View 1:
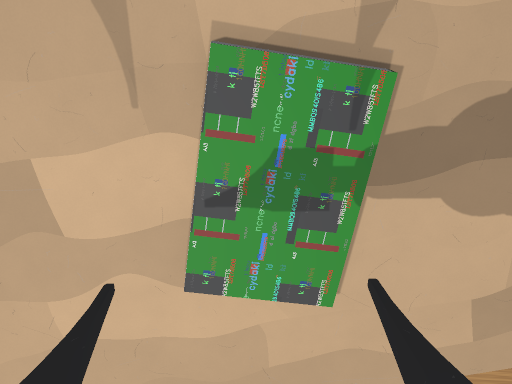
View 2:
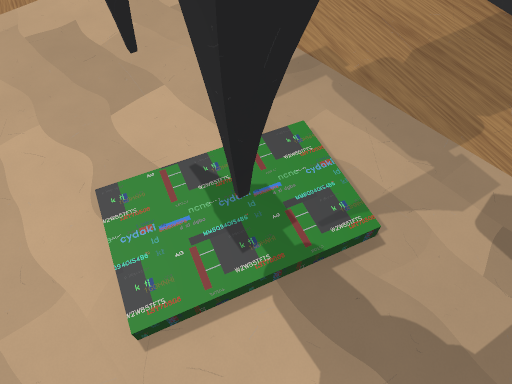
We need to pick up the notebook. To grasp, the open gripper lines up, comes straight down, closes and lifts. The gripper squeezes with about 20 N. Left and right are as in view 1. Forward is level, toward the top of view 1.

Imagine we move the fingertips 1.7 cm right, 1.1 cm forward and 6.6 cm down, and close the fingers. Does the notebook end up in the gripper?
Yes.

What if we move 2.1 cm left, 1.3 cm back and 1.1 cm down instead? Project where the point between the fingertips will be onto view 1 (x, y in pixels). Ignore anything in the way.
[192, 295]

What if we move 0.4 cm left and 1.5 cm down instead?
[233, 264]

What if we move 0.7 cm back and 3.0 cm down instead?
[242, 258]

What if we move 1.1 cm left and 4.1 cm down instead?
[219, 233]

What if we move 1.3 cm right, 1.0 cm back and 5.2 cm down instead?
[268, 239]

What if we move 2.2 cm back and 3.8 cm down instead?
[242, 276]
